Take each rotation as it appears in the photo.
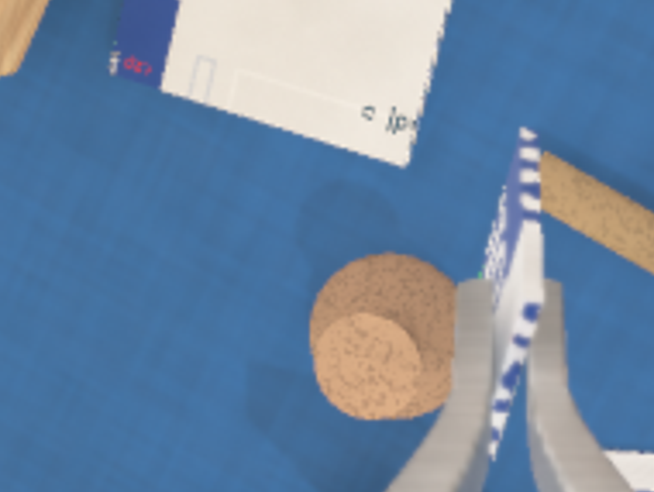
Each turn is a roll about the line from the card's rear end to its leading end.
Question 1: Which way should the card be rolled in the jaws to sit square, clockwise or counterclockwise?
Counterclockwise
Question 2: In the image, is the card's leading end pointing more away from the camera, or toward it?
Away
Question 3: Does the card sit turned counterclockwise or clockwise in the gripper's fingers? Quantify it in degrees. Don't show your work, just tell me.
Clockwise, 13°
